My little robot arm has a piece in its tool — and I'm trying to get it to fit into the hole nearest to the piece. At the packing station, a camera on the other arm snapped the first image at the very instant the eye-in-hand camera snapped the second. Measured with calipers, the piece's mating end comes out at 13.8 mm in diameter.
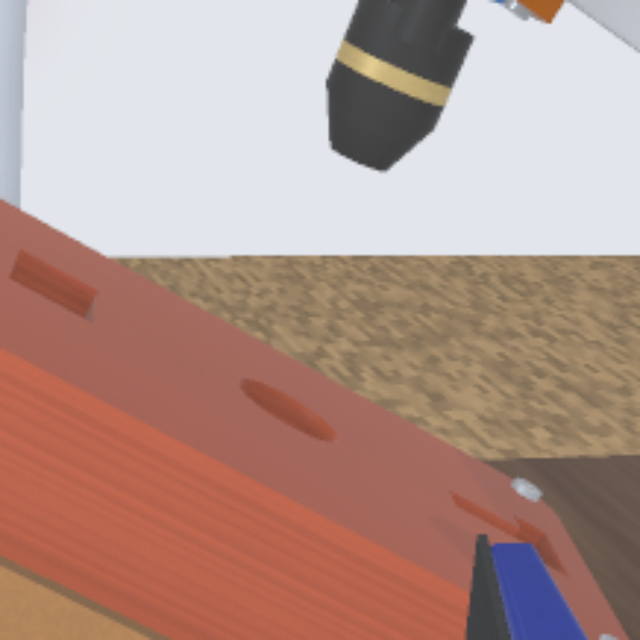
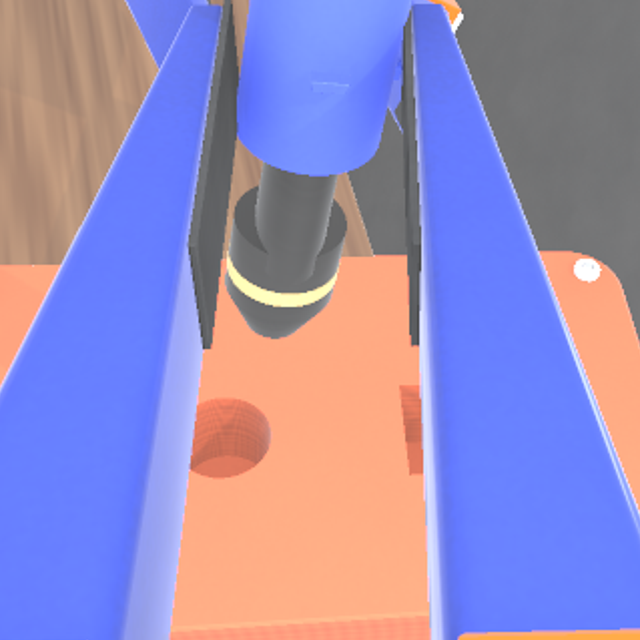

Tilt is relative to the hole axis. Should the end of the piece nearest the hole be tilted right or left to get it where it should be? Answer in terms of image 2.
right
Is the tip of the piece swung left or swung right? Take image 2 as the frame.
It's swung left.
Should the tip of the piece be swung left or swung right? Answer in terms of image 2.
It should be swung right.
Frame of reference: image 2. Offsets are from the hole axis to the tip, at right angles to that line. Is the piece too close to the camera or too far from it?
Too close
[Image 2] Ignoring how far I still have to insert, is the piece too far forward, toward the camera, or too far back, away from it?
It's too far forward.
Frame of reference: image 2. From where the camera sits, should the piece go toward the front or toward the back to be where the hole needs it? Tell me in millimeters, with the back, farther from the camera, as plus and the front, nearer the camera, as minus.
+3.7 mm
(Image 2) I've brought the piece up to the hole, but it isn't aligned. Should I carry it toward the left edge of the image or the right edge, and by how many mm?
The left edge, 7.2 mm
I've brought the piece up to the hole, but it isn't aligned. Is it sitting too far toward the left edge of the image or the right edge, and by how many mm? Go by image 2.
The right edge, 7.2 mm
